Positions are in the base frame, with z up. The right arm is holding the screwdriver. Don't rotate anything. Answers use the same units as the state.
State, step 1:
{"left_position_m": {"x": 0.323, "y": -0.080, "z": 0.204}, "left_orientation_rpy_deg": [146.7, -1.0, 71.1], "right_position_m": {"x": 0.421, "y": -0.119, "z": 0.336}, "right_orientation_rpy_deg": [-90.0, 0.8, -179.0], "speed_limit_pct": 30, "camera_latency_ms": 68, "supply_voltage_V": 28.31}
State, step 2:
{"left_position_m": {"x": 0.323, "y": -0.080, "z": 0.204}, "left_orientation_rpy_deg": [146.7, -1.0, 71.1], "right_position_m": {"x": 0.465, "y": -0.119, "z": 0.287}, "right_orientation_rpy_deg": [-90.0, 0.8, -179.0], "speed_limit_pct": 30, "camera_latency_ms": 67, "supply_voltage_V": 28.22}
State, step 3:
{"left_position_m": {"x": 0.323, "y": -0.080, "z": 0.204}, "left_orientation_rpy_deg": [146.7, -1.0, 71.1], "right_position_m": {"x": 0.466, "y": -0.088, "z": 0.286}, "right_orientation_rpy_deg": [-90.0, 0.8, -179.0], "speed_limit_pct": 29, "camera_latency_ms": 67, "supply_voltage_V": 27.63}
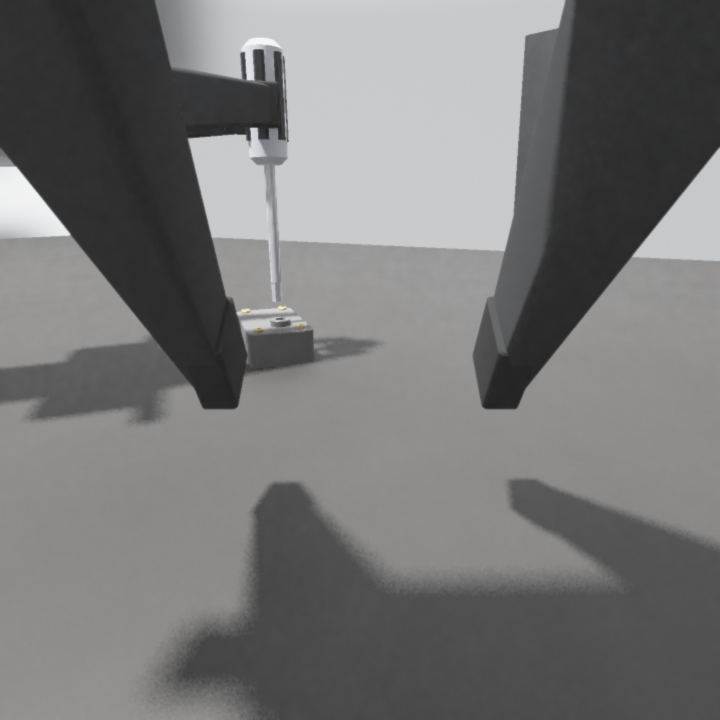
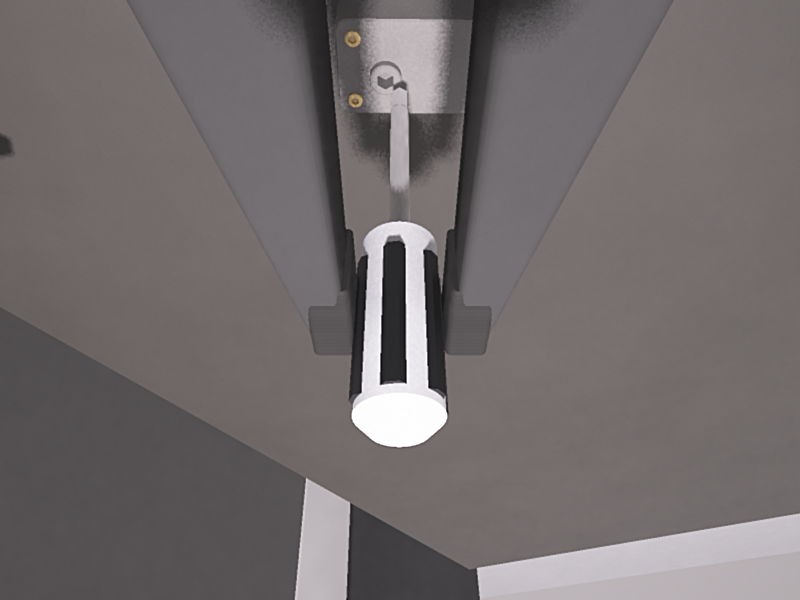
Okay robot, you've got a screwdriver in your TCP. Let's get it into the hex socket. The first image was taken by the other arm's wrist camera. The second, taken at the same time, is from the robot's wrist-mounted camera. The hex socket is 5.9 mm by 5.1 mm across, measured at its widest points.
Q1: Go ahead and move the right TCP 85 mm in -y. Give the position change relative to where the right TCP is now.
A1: {"x": 0.000, "y": -0.085, "z": 0.000}
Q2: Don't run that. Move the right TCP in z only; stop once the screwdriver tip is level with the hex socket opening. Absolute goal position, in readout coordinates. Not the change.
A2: {"x": 0.466, "y": -0.088, "z": 0.278}
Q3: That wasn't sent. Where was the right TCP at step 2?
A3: {"x": 0.465, "y": -0.119, "z": 0.287}
